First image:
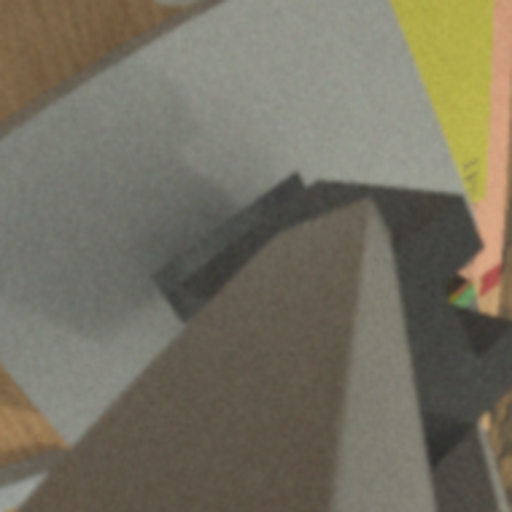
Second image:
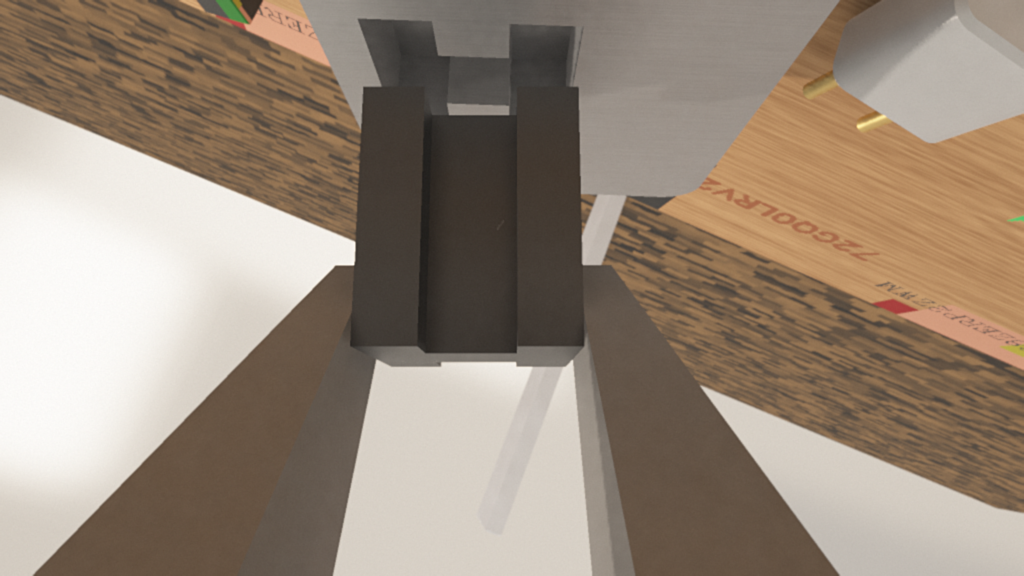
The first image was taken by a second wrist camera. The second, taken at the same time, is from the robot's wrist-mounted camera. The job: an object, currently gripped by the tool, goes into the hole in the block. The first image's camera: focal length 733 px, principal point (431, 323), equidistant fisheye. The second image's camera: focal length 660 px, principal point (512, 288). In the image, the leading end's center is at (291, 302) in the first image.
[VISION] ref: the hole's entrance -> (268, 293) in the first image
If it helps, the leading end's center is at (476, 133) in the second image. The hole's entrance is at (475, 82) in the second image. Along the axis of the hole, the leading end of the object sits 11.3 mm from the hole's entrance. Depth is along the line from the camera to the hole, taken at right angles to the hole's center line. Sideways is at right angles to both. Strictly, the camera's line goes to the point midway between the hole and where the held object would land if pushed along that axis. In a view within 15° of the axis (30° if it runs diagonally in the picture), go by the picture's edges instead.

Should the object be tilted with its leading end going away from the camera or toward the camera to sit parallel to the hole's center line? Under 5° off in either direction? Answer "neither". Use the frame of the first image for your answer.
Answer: neither
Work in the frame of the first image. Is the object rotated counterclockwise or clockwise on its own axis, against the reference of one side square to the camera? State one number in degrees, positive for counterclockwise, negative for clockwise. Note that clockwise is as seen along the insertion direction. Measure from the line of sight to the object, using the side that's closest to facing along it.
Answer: -33.7
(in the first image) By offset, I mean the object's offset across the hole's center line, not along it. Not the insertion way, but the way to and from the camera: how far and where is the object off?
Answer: 0.6 mm too close to the camera
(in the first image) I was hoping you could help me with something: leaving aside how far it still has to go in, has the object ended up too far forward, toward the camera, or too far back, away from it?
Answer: forward
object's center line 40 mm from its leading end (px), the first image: (408, 347)
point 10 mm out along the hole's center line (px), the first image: (290, 303)
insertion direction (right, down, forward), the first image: [-0.64, -0.25, 0.73]
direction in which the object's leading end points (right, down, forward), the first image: [-0.63, -0.21, 0.74]
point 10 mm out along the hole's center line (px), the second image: (473, 127)
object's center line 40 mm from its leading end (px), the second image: (474, 331)
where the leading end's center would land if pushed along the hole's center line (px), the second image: (479, 82)
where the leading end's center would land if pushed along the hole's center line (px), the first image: (266, 291)
